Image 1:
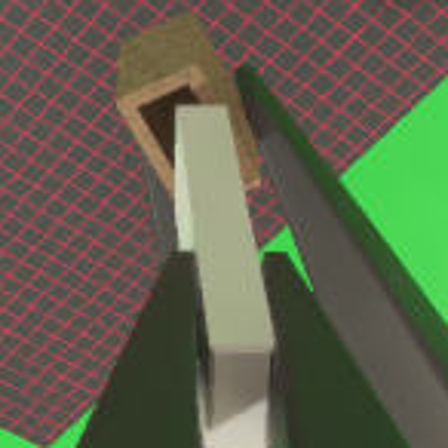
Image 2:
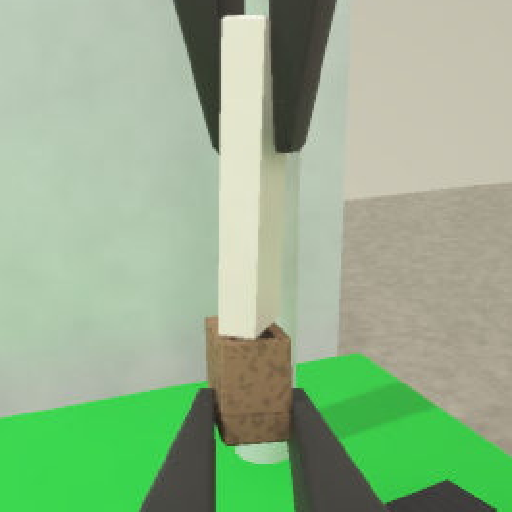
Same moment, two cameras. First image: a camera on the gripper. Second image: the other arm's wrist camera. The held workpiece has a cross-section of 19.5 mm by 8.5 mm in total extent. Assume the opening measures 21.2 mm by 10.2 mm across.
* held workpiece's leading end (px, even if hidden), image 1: (199, 153)
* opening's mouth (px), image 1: (190, 143)
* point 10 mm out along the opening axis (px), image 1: (191, 172)
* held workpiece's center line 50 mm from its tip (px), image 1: (228, 335)
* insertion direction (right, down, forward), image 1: [-0.01, -0.52, 0.86]
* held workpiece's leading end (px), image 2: (249, 327)
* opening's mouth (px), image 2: (245, 327)
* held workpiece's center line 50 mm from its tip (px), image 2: (256, 96)
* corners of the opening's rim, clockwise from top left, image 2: (217, 318), (258, 316), (276, 338), (231, 341)
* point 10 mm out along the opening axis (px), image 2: (244, 285)
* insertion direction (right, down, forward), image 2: [0.03, 0.95, 0.30]
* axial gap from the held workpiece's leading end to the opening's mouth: 1 mm
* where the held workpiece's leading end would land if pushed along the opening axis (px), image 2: (250, 330)
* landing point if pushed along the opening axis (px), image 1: (199, 151)
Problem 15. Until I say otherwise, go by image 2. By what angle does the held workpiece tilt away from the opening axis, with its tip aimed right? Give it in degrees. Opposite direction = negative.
-3
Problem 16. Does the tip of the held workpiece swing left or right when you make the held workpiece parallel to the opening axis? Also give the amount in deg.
right, 3°
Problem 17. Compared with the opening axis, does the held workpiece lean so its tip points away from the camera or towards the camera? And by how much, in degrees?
away, 2°
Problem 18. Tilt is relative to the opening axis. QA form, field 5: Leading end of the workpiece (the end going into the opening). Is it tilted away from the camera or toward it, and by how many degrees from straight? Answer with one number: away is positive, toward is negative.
2°
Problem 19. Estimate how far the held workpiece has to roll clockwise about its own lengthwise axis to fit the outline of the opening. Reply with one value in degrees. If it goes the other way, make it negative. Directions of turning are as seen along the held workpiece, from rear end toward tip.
-28
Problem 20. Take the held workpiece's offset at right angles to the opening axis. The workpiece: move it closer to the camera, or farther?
Farther
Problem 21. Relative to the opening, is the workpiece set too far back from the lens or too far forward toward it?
Too far forward toward the lens, 2 mm.
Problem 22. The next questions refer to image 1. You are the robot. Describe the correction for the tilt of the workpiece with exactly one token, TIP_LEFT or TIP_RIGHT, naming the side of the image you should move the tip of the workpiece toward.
TIP_RIGHT
